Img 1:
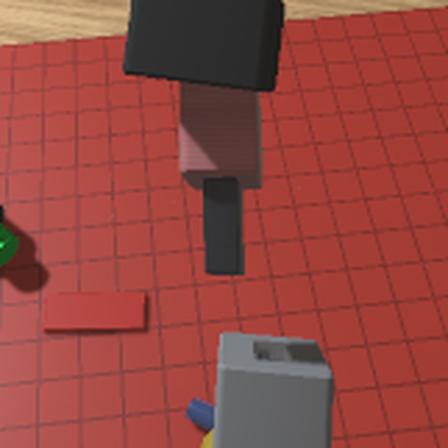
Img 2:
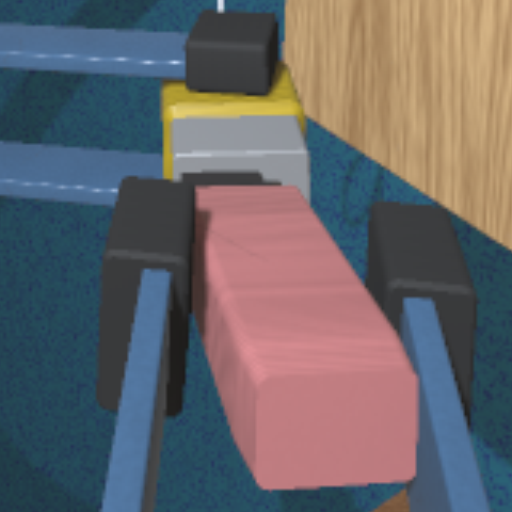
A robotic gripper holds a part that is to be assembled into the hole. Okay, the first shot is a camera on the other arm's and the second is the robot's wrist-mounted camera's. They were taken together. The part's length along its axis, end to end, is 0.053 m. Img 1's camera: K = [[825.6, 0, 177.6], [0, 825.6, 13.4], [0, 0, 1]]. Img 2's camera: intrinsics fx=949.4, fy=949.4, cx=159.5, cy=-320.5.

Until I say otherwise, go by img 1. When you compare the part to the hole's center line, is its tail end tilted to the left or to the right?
Left
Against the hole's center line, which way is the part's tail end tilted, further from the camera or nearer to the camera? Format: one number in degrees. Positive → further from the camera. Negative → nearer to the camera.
8.1
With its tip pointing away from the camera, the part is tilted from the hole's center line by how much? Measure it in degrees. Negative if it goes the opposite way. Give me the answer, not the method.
-8.1
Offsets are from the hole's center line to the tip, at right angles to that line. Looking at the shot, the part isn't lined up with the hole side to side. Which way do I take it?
Right
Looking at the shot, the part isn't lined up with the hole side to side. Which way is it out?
Left
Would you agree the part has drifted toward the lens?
Yes
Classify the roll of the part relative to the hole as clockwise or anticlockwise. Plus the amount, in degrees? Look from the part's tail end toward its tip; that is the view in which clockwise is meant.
Clockwise, 4.3 degrees
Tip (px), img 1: (225, 274)
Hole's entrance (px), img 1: (272, 351)
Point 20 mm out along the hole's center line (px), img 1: (279, 199)
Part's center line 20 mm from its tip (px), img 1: (222, 125)
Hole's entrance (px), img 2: (242, 198)
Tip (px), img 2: (219, 186)
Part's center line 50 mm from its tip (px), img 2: (327, 406)
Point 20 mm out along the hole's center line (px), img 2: (255, 275)
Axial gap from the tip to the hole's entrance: 9.8 mm
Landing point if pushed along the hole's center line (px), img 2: (215, 155)
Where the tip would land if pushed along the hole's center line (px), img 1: (220, 352)
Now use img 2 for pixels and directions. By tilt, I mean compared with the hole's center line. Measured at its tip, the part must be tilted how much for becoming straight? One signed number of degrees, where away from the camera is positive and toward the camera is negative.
-3.9°
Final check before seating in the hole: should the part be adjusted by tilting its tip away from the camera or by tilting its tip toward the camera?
It should be adjusted by tilting its tip 3.9° toward the camera.
